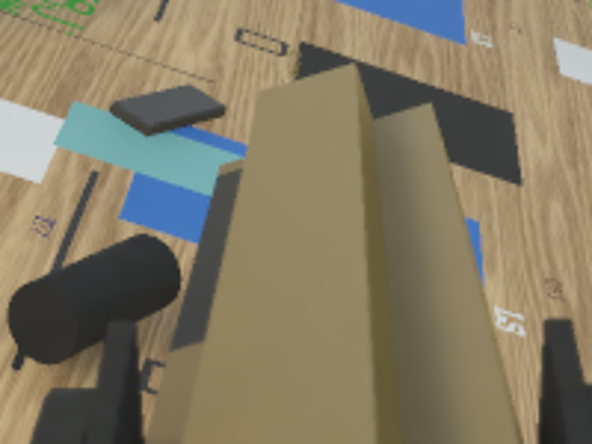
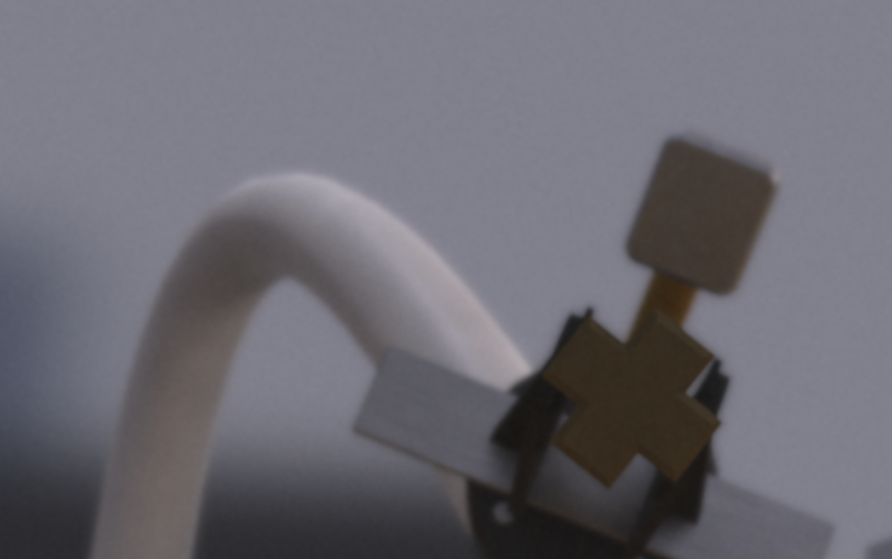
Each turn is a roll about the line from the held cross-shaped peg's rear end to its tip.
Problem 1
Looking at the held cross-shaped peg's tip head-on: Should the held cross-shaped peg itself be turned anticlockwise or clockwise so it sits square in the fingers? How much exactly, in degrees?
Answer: 17° anticlockwise
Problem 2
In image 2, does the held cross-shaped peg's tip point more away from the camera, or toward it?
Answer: Toward
